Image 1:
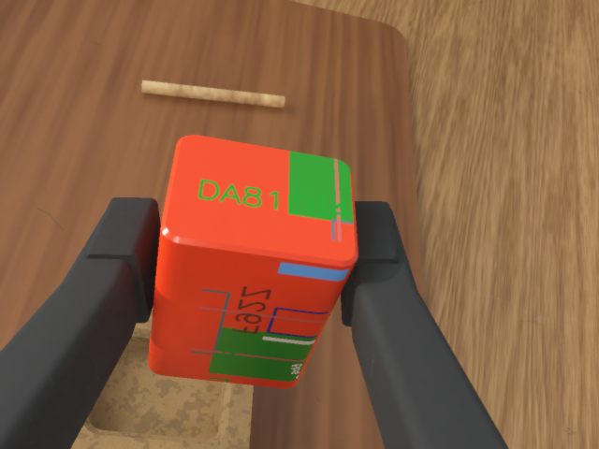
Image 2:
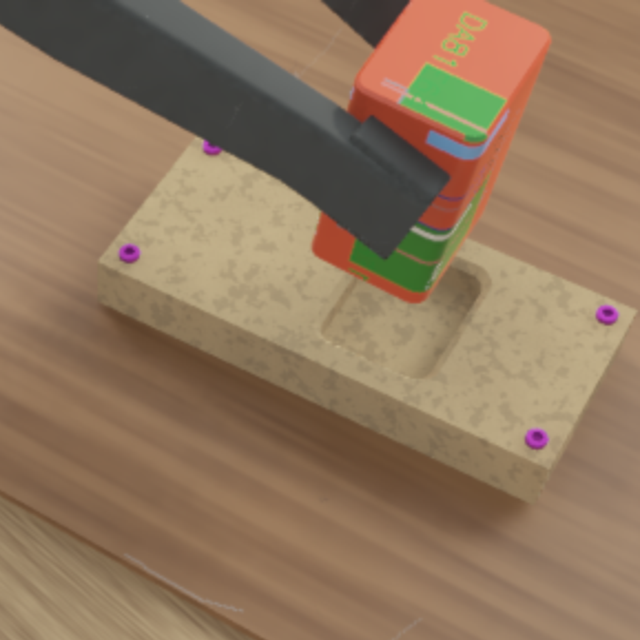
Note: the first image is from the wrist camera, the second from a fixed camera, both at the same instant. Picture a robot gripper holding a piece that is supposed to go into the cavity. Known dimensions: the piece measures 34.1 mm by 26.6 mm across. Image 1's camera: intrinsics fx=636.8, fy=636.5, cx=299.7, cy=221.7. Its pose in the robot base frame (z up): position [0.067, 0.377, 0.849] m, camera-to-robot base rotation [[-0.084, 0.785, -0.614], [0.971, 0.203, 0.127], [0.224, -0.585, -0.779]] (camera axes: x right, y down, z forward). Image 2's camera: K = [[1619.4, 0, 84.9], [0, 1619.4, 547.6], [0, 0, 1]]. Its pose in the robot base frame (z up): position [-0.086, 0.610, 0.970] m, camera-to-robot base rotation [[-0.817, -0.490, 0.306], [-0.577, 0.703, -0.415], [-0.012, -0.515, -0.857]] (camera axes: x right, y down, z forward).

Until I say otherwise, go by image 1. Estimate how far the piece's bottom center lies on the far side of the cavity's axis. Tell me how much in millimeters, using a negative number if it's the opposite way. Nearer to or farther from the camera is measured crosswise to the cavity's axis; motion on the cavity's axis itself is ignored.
0.0

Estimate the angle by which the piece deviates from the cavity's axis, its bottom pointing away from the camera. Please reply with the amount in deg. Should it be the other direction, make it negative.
-4

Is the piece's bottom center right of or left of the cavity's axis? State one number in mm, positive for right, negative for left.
13.6

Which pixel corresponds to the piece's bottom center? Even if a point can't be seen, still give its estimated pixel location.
x=228, y=331

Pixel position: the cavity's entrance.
x=161, y=382

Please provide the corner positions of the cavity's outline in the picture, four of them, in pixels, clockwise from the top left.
x=106, y=330, x=228, y=345, x=219, y=438, x=85, y=426

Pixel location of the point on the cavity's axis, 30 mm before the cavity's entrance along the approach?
x=168, y=334

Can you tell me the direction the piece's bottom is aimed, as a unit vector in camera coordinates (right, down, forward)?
[-0.22, 0.64, 0.73]

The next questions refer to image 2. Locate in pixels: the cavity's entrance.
x=403, y=302

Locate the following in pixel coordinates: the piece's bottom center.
x=397, y=228

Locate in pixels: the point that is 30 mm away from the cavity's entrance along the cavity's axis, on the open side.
x=424, y=213

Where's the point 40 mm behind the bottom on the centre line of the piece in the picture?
x=444, y=88

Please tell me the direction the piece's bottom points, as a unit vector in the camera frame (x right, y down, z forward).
[-0.05, 0.48, 0.87]

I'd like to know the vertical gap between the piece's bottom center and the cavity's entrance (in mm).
37.6 mm

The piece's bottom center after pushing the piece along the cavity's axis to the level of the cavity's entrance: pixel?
x=372, y=340

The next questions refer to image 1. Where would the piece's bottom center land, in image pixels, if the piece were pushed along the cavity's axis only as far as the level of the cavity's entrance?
x=209, y=391

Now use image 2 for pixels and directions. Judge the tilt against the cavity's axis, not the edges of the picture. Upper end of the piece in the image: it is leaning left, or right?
right

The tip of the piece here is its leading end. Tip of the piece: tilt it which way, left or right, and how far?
4° to the right
